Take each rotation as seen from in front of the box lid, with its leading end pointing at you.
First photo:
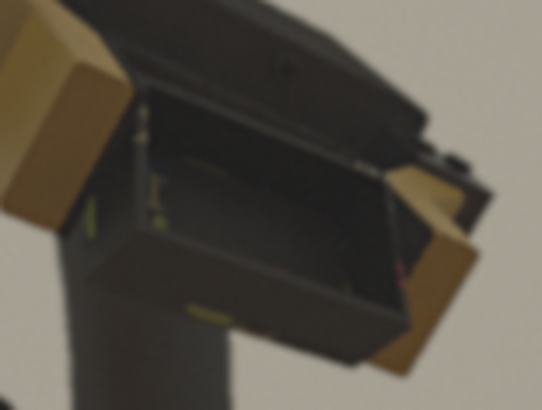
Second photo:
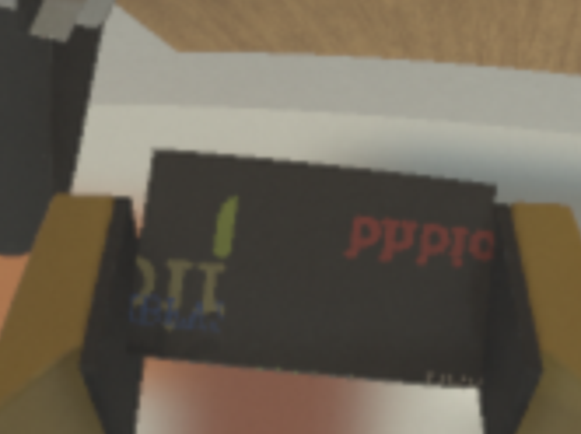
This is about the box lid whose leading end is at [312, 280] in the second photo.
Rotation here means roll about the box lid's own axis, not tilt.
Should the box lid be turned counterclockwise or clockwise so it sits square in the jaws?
clockwise
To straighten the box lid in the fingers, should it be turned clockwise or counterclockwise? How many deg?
clockwise, 5°
